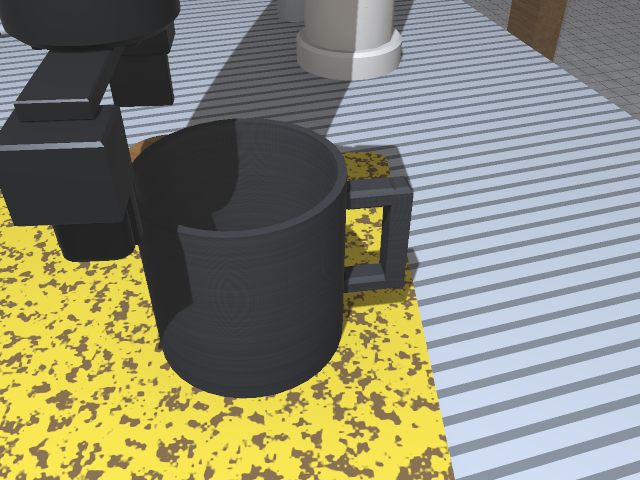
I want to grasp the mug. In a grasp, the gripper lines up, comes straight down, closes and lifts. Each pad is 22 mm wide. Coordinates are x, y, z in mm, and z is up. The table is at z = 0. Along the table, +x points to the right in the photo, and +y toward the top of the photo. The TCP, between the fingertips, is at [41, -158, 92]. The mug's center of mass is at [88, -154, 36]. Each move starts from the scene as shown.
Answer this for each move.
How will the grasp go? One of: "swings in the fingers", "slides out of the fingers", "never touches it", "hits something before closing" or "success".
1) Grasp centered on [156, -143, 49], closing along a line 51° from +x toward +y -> hits something before closing
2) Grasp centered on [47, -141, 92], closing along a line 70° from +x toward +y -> never touches it
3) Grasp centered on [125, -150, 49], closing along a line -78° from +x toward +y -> success
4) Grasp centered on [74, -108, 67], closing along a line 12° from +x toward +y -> slides out of the fingers
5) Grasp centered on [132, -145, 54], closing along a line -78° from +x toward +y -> success
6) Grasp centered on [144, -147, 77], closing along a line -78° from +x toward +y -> never touches it
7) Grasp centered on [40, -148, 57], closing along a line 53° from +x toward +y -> hits something before closing
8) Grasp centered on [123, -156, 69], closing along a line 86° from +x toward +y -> success
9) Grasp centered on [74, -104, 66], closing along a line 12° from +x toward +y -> slides out of the fingers
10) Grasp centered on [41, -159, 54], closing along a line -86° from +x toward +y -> slides out of the fingers
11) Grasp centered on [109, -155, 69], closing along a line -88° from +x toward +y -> success
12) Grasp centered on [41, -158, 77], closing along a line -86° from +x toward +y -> slides out of the fingers
